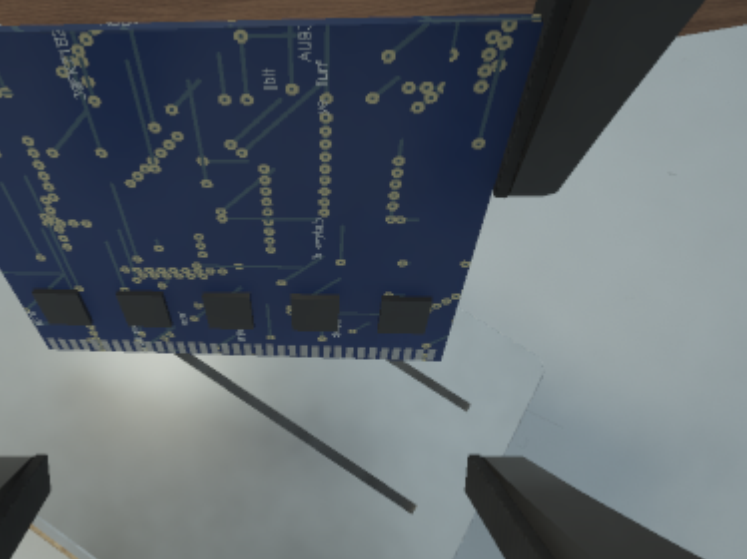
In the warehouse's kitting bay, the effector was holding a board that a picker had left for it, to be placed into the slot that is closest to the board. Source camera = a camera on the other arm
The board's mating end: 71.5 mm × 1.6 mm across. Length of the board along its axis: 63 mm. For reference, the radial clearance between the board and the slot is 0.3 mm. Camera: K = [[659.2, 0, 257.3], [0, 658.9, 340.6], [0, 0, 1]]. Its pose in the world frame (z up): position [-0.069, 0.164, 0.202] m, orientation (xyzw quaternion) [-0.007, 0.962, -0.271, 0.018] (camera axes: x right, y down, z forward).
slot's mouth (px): (257, 404)
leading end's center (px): (239, 352)

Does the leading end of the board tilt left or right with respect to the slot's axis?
right

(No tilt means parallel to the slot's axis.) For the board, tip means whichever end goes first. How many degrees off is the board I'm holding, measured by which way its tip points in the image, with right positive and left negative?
13°

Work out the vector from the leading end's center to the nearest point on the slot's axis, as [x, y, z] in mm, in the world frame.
[-5.2, 4.8, -1.3]

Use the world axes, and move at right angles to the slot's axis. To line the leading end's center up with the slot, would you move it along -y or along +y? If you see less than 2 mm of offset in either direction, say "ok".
+y

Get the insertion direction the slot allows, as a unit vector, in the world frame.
[0.16, -0.10, -0.98]

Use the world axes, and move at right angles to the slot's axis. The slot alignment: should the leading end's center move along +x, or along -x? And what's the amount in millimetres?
-x, 5 mm
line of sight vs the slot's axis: 21 deg
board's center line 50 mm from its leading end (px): (200, 126)

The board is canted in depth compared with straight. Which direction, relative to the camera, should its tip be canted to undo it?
Away from the camera

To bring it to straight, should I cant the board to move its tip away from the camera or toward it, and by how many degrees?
Tip away from the camera, 5°
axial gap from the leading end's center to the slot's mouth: 13 mm
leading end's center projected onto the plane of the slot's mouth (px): (232, 379)

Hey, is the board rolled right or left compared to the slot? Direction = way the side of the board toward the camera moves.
right

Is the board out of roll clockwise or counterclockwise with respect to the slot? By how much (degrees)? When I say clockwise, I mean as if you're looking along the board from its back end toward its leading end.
counterclockwise, 29 deg

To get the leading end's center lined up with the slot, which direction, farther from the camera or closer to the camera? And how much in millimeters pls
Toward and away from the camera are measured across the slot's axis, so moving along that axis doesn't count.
closer, 3 mm

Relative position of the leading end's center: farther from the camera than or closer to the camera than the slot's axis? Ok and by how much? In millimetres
farther, 3 mm
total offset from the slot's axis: 7 mm
